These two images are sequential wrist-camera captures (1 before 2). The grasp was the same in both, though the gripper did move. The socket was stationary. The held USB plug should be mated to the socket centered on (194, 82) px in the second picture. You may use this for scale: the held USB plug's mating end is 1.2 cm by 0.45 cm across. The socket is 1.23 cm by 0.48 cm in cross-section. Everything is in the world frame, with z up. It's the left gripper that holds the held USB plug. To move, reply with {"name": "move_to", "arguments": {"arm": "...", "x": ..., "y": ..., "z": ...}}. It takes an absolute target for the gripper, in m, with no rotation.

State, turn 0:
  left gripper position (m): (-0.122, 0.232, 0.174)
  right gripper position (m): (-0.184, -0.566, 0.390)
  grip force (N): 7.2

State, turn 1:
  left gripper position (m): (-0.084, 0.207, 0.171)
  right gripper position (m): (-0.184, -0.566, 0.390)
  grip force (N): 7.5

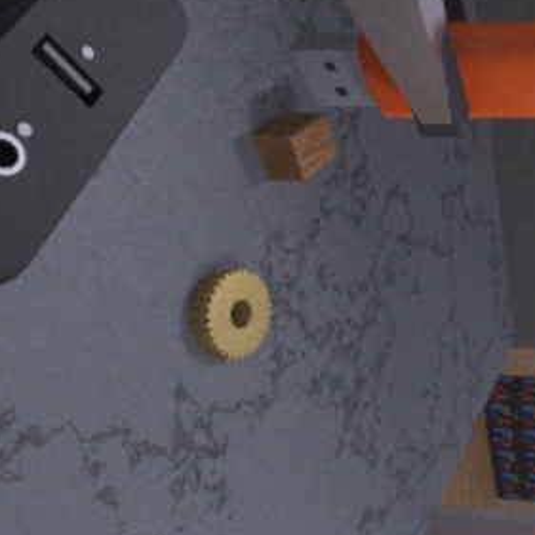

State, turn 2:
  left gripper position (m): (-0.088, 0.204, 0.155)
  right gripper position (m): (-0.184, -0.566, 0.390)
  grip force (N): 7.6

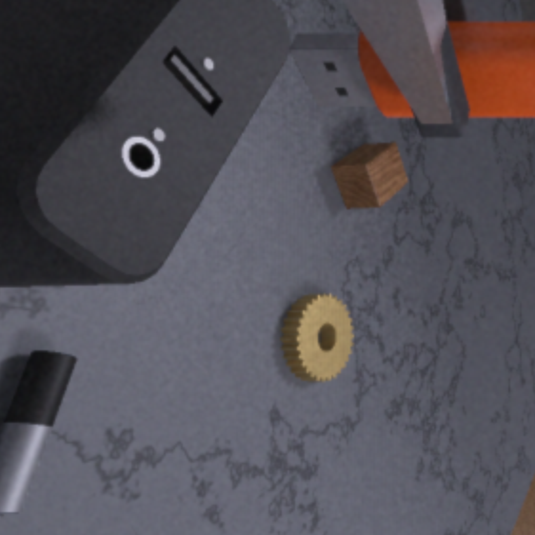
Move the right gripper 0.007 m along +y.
{"name": "move_to", "arguments": {"arm": "right", "x": -0.184, "y": -0.559, "z": 0.390}}
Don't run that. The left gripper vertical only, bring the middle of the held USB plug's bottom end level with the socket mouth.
{"name": "move_to", "arguments": {"arm": "left", "x": -0.088, "y": 0.204, "z": 0.132}}
